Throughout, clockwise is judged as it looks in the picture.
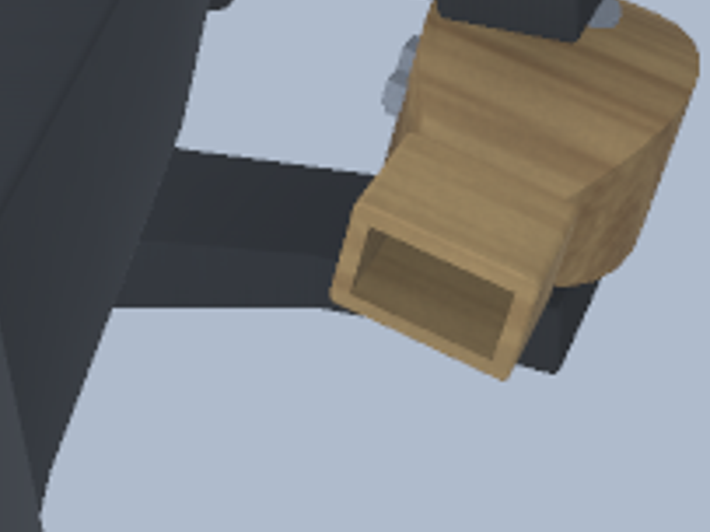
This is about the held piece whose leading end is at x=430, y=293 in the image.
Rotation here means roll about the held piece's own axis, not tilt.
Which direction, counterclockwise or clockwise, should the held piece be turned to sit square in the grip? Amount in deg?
14 degrees counterclockwise
